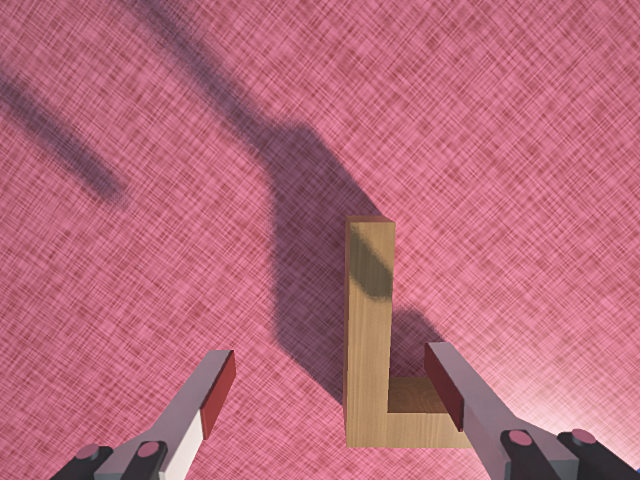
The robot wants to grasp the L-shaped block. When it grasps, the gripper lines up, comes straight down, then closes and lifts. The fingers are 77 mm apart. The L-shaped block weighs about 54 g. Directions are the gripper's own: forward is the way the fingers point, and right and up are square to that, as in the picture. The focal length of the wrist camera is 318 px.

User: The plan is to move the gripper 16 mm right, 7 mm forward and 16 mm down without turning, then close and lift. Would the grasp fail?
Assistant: Yes

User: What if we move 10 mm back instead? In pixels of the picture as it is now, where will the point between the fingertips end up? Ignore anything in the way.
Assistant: [329, 373]

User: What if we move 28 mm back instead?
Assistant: [331, 407]

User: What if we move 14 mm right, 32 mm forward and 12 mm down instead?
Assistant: [357, 345]
